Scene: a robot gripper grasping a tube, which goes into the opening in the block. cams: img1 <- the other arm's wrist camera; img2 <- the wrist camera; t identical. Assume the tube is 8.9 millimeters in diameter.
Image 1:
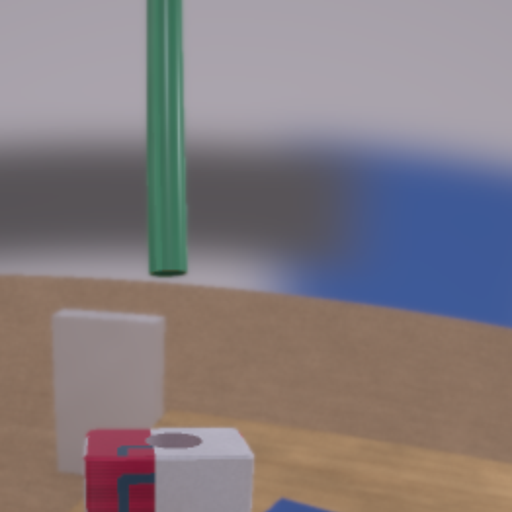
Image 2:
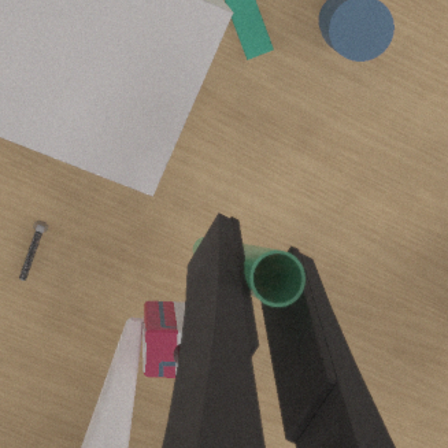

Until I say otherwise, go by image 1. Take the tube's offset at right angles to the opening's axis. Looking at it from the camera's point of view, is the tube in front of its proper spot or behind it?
behind
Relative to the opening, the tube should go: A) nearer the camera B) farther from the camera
A
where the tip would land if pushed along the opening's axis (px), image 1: (165, 385)
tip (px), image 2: (205, 250)
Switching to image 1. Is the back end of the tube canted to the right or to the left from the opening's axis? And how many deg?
3 deg left
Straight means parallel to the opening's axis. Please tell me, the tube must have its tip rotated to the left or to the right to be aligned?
To the left.
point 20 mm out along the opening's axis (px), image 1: (176, 325)
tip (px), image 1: (168, 273)
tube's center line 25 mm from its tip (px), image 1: (166, 171)
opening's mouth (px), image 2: (186, 354)
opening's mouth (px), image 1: (174, 440)
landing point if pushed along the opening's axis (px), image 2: (199, 229)
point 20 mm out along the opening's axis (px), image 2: (190, 377)
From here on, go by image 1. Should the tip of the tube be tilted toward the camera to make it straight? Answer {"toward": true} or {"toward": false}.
{"toward": false}
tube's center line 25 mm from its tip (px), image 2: (211, 252)
